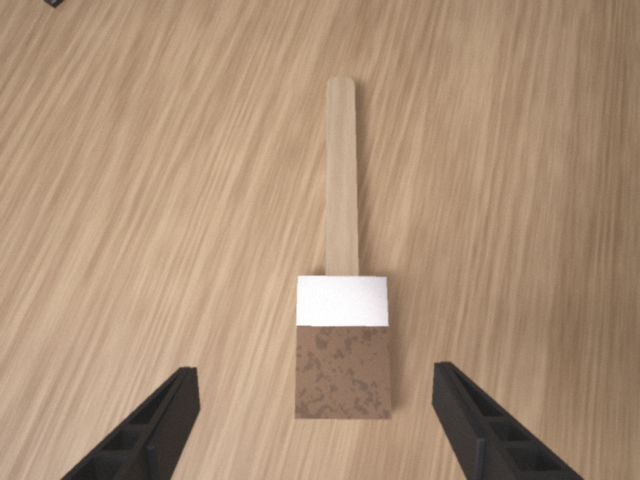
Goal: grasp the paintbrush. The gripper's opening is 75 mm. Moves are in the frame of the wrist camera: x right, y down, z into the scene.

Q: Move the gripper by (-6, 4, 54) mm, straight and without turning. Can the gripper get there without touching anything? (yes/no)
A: yes

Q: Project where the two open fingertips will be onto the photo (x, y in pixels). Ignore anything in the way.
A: (222, 352) and (385, 349)

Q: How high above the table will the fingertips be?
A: 34 mm

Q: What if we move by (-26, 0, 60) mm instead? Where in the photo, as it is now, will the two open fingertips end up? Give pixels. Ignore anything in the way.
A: (183, 340) and (342, 337)

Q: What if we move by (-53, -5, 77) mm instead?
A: (141, 322) and (287, 320)

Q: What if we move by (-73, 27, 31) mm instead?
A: (41, 427) and (229, 423)
